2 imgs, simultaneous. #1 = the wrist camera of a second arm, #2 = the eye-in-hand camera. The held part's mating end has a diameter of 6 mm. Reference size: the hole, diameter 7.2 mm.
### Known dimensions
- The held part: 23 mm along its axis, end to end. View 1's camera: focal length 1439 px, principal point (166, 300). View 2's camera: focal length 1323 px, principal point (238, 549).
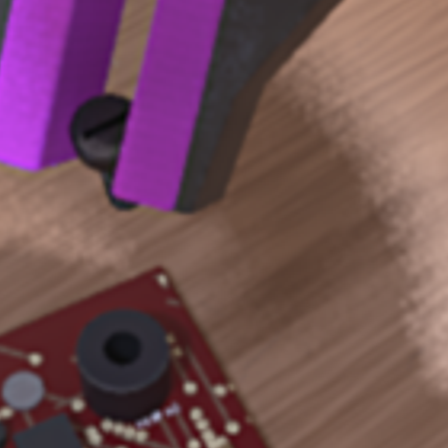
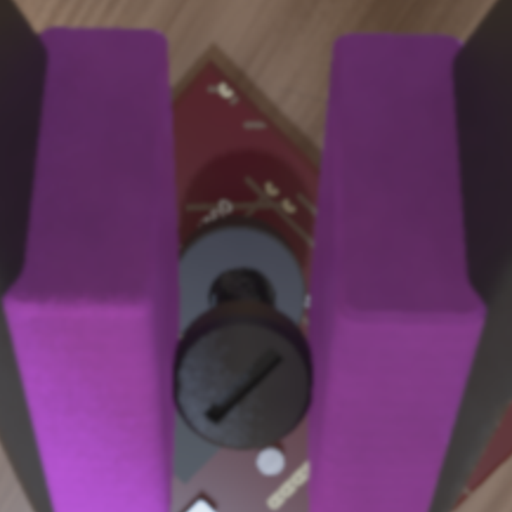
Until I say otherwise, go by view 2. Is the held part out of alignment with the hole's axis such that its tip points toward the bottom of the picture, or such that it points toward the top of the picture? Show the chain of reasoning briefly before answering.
Tip at (244, 296)
20 mm back along its center line: (243, 374)
If it were straight, that would be at (248, 337)
The difference has a component of 37.8 px toward the bottom of the picture
At about 12.45 px/mm, that's 37.8 / 12.45 = 3.0 mm
Its back end leans asin(3.0 / 20) = 9° that way, so its tip points toward the top of the picture
Final answer: up
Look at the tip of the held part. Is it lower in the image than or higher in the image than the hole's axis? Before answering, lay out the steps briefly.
Tip at (244, 296), hole at (237, 297)
Gap along the axis ≈ 40.0 mm
Pushed straight in, it lands at (239, 244)
Its miss has a component of 53.2 px toward the top of the picture
Scale that way ≈ 8.26 px/mm
Offset = 53.2 / 8.26 = 6.4 mm
Final answer: higher
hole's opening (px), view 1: (122, 348)
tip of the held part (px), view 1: (126, 195)
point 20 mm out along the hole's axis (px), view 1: (116, 292)
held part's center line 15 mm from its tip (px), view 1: (113, 150)
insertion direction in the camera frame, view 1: [0.02, 0.50, 0.86]
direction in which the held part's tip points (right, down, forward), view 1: [0.10, 0.38, 0.92]
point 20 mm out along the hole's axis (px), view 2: (239, 326)
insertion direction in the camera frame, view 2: [-0.01, -0.34, 0.94]
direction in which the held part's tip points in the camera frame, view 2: [0.01, -0.48, 0.88]
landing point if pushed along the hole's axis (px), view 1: (136, 319)
